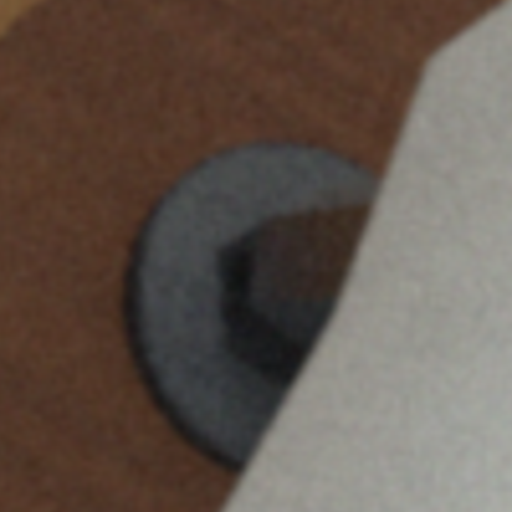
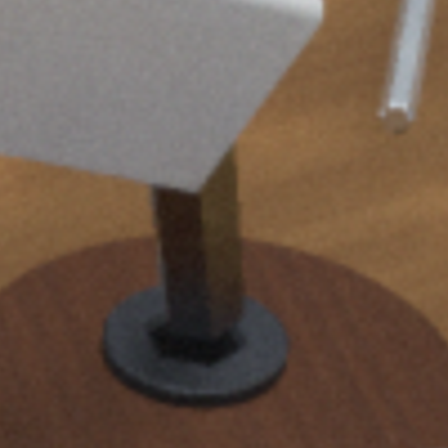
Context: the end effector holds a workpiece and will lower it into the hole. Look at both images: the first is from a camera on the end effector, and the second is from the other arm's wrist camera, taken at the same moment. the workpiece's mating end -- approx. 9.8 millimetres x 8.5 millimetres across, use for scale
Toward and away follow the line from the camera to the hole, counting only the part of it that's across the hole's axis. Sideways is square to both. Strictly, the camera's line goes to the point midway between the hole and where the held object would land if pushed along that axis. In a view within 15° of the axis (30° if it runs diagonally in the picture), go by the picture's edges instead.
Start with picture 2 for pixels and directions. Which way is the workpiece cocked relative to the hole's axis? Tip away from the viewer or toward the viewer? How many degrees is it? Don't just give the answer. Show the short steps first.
Tip at (203, 311)
10 mm back along its center line: (198, 250)
If it were straight, that would be at (212, 235)
The difference has a component of 13.2 px toward the viewer
At about 5.17 px/mm, that's 13.2 / 5.17 = 2.6 mm
Its back end leans asin(2.6 / 10) = 15° that way, so its tip points away from the viewer
So: Away, 15 degrees

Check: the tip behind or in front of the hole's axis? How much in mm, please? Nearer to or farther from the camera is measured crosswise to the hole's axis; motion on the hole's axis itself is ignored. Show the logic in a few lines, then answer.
Picture 2: tip at (203, 311), hole at (195, 334)
Picture 1: tip at (313, 270), hole at (302, 302)
Let g be the gap along the axis, d the offset away from picture 2's camera, and s the offset to the right in picture 2
s ≈ 0.5 mm
In picture 2 it looks 2.6 mm out along the axis: 0.81 g + 0.58 d = 2.6
In picture 1 it looks -1.1 mm across the axis (down is positive): -1.0 d - 0.07 s = -1.1
Solving: g = 2.4 mm, d = 1.1 mm
So: Behind, 1.1 mm

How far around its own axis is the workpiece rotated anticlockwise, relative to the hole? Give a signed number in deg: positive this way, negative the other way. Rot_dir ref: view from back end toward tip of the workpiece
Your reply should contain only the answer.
-5

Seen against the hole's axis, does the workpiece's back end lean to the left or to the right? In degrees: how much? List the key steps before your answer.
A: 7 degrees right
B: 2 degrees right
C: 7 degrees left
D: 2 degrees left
Tip at (203, 311)
10 mm back along its center line: (198, 250)
If it were straight, that would be at (212, 235)
The difference has a component of 12.4 px to the left
At about 9.27 px/mm, that's 12.4 / 9.27 = 1.3 mm
Its back end leans asin(1.3 / 10) = 7° that way, so its tip points to the right
So: C
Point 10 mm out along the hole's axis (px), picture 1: (375, 245)
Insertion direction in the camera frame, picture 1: [-0.48, 0.47, 0.74]
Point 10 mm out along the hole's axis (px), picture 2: (204, 259)
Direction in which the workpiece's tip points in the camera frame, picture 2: [0.15, 0.52, 0.84]
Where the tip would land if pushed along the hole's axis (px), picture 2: (201, 329)
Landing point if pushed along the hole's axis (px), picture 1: (297, 284)
